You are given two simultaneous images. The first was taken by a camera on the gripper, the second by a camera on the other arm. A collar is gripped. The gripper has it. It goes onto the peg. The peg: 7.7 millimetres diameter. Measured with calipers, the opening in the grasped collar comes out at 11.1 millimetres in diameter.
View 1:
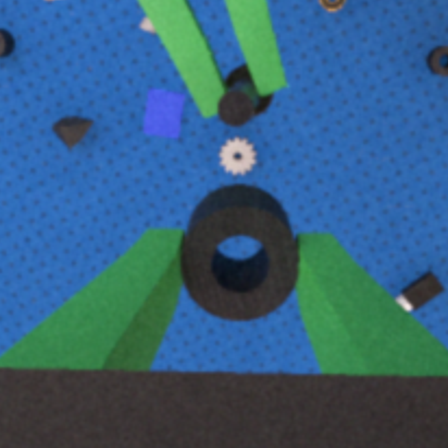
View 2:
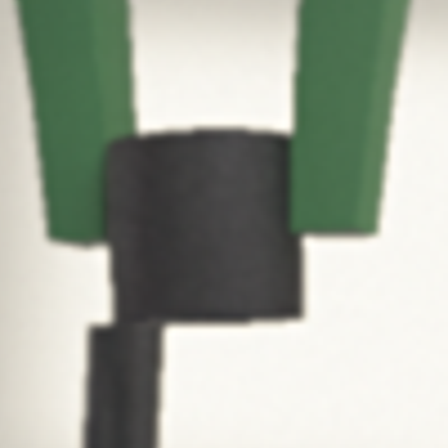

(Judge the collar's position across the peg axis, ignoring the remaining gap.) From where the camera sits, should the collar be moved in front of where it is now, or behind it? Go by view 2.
in front
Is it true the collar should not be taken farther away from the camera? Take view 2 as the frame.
Yes
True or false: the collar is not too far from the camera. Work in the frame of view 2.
False
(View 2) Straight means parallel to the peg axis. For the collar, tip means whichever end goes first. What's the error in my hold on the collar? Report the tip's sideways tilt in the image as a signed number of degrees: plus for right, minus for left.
5°
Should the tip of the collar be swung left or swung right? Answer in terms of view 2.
It should be swung left.
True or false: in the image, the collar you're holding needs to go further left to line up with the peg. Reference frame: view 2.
True
